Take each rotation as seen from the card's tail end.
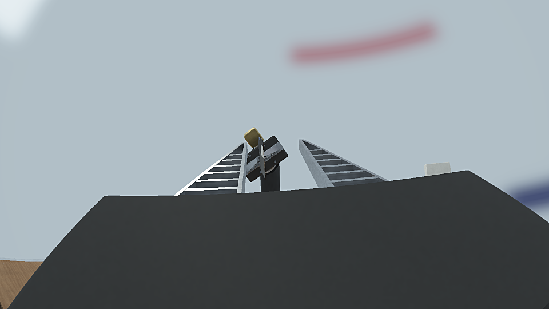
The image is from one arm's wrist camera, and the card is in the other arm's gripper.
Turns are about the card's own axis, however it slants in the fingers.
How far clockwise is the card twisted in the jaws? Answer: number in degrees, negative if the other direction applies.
-30.7
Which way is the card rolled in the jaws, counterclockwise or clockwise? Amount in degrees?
30.7° counterclockwise
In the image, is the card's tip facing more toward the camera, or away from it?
toward
